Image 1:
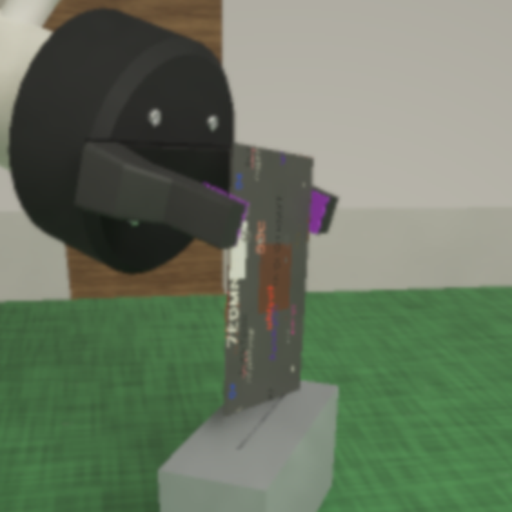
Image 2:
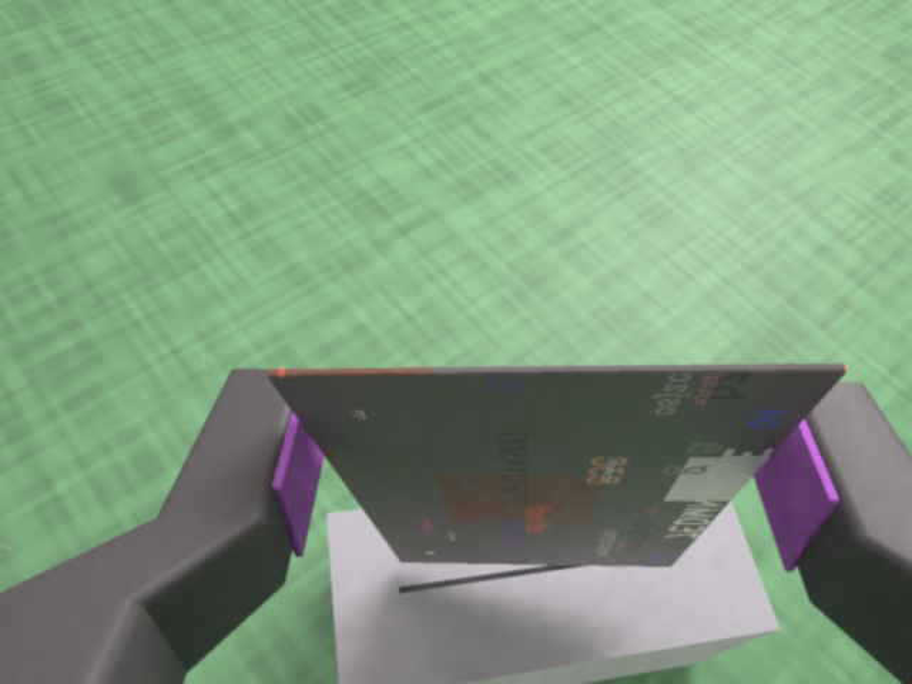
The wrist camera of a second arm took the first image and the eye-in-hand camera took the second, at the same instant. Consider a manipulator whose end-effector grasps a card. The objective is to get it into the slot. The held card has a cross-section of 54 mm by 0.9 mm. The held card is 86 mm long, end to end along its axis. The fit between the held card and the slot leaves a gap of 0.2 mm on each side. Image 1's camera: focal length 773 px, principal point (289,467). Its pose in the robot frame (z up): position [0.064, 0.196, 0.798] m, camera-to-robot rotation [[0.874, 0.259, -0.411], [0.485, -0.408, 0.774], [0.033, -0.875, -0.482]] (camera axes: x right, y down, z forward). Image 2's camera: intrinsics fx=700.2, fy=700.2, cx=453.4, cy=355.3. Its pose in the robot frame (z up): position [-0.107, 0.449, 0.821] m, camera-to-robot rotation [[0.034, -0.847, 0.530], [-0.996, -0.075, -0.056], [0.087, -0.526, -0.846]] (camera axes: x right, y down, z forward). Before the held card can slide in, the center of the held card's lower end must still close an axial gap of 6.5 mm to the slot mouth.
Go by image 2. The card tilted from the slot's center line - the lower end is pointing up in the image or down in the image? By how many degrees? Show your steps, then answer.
Lower end at (533,562)
50 mm back along its center line: (538,486)
If it were straight, that would be at (598,465)
The difference has a component of 21.3 px down in the image
At about 6.73 px/mm, that's 21.3 / 6.73 = 3.2 mm
Its top leans asin(3.2 / 50) = 4° that way, so its lower end points up in the image
=> 4° up
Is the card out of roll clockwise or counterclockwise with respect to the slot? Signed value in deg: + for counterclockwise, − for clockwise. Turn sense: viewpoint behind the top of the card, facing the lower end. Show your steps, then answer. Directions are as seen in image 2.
Across its lower end, its midline runs from (407,560) to (663,565)
Matched to the slot, that would run from (408,586) to (658,539)
So it's rolled about 11° clockwise
=> -11
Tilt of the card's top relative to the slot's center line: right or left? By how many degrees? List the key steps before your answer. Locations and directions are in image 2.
Lower end at (533,562)
50 mm back along its center line: (538,486)
If it were straight, that would be at (598,465)
The difference has a component of 60.4 px left
At about 7.02 px/mm, that's 60.4 / 7.02 = 8.6 mm
Its top leans asin(8.6 / 50) = 10° that way, so its lower end points right
=> 10° left
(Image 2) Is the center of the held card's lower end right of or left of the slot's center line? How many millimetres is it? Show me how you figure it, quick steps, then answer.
Lower end at (533,562), slot at (528,571)
Gap along the axis ≈ 6.5 mm
Pushed straight in, it lands at (527,571)
Its miss has a component of 0.2 px left
Scale that way ≈ 4.72 px/mm
Offset = 0.2 / 4.72 = 0.0 mm
=> 0.0 mm
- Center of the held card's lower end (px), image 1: (264,402)
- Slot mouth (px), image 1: (264,418)
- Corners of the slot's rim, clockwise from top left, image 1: (284,391), (287,392), (240,448), (237,448)
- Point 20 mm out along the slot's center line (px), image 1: (265,367)
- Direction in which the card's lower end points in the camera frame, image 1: [-0.05, 0.95, 0.31]
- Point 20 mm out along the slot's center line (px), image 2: (547,542)
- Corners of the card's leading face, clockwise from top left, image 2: (408,558), (663,562), (663,567), (407,563)
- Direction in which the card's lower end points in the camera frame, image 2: [0.09, 0.47, 0.88]
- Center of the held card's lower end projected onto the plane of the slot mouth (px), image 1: (264,418)
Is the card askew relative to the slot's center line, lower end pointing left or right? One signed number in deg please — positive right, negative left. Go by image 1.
-1
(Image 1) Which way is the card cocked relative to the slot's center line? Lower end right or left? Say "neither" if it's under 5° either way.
neither
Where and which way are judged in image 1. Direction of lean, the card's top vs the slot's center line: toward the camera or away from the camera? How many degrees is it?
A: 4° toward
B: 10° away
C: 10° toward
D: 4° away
B
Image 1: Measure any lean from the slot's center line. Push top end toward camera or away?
toward
